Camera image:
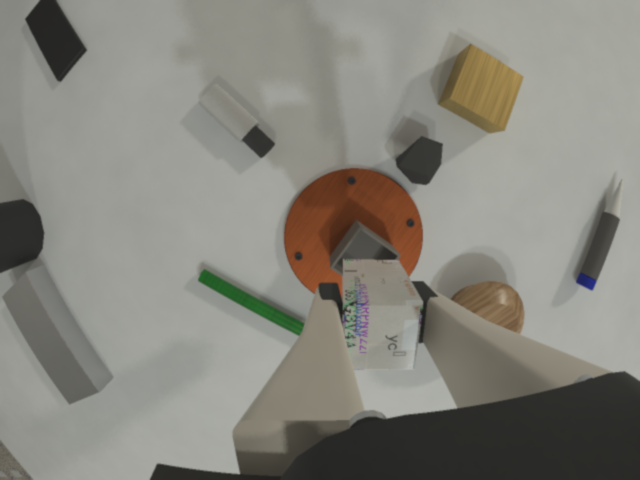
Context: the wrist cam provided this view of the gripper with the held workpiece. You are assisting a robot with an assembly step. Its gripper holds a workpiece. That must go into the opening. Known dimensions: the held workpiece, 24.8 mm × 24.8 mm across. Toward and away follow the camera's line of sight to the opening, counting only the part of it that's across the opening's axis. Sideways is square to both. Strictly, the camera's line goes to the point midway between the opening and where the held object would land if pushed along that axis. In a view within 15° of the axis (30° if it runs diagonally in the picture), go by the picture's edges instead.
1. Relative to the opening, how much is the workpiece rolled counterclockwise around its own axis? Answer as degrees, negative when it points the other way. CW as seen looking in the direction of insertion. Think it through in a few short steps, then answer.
Across its tip, its midline runs from [344, 285] to [394, 285]
Matched to the opening, that would run from [349, 271] to [389, 298]
So it's rolled about 34° counterclockwise
=> 34
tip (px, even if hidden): [369, 285]
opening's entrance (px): [365, 261]
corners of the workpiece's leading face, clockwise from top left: [345, 260], [396, 261], [392, 308], [343, 308]
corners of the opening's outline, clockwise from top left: [360, 229], [397, 255], [370, 292], [333, 267]
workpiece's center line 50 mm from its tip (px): [380, 337]
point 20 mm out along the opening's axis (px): [370, 272]
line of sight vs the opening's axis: 17 degrees
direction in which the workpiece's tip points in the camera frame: [0.06, -0.21, 0.98]
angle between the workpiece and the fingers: 5 degrees
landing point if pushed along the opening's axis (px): [361, 262]
